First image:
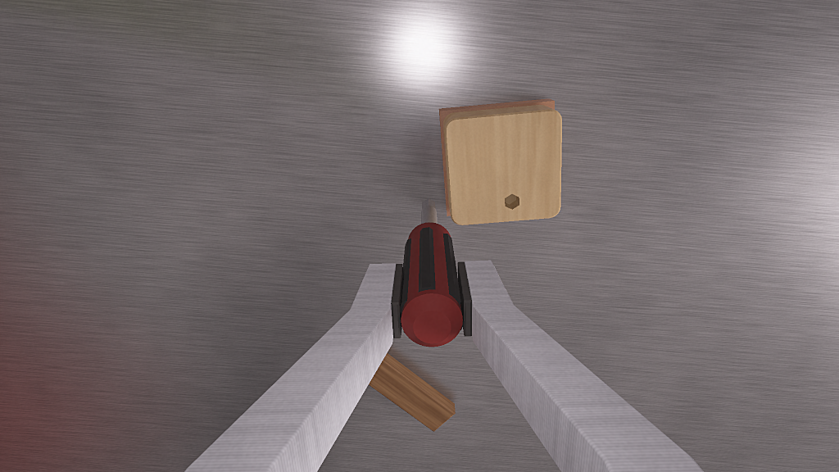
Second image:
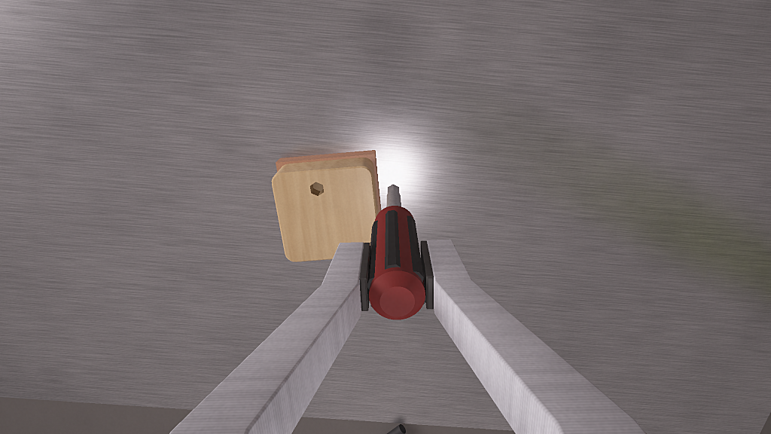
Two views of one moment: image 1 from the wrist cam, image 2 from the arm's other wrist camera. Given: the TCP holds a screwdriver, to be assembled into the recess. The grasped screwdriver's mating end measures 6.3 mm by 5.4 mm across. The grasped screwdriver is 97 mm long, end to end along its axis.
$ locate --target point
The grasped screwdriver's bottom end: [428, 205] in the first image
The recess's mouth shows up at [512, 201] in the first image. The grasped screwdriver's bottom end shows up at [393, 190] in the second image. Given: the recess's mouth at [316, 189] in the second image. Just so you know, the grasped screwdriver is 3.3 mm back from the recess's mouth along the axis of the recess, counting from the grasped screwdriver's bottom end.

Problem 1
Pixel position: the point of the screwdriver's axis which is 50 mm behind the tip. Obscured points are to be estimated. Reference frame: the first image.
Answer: [429, 251]
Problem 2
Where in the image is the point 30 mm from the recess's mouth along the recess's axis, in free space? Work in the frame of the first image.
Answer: [525, 225]
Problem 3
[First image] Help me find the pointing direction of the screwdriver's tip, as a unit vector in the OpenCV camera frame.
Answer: [0.01, -0.36, 0.93]
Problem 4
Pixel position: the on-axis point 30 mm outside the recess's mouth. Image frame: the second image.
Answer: [306, 211]
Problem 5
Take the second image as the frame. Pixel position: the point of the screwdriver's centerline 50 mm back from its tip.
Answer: [394, 232]
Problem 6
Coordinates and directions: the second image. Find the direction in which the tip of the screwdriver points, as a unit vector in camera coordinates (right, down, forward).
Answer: [0.01, -0.36, 0.93]
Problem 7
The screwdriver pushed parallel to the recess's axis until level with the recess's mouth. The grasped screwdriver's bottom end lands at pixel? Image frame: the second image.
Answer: [393, 187]
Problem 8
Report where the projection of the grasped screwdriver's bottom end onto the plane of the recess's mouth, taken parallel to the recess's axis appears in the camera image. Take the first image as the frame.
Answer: [428, 202]
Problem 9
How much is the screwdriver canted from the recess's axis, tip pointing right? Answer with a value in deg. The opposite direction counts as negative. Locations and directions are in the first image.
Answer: 0.1
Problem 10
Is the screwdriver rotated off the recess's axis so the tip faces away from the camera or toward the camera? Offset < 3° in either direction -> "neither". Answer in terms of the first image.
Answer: neither
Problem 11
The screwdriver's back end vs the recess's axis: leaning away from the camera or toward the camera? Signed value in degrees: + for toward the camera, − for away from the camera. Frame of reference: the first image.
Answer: 0.0
